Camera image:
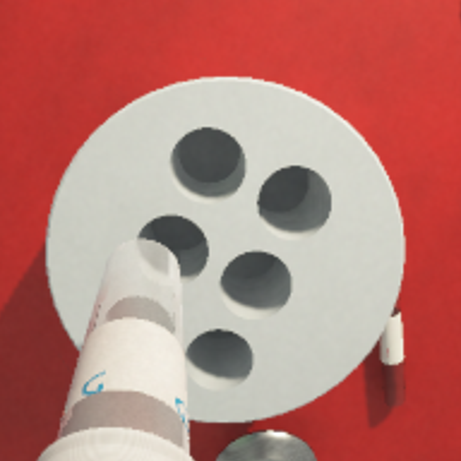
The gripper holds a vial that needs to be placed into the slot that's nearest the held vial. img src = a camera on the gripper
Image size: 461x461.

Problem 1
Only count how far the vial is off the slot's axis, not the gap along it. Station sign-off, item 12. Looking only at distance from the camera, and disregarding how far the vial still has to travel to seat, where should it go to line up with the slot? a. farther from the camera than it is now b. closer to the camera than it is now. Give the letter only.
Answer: b
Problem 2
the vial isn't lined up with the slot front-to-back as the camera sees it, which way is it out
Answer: back, away from the camera
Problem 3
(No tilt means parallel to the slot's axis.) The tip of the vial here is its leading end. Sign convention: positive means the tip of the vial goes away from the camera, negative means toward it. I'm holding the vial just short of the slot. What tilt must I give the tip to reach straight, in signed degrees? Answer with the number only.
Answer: 3
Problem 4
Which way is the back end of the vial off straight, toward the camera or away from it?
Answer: Away from the camera, by 3°.
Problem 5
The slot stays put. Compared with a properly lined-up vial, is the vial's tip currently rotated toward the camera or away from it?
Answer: The tip is rotated 3° toward the camera.
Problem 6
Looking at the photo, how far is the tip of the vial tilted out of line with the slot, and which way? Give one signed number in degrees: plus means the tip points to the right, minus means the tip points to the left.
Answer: -6°
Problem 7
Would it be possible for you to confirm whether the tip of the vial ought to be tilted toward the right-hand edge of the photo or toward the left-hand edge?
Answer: It ought to be tilted toward the right-hand edge.
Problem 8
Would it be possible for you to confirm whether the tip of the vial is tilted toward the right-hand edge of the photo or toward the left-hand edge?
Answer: It is tilted toward the left-hand edge.
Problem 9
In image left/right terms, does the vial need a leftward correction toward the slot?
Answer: No
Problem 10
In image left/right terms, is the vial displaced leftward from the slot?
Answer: Yes
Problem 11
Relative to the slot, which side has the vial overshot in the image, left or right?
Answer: Left
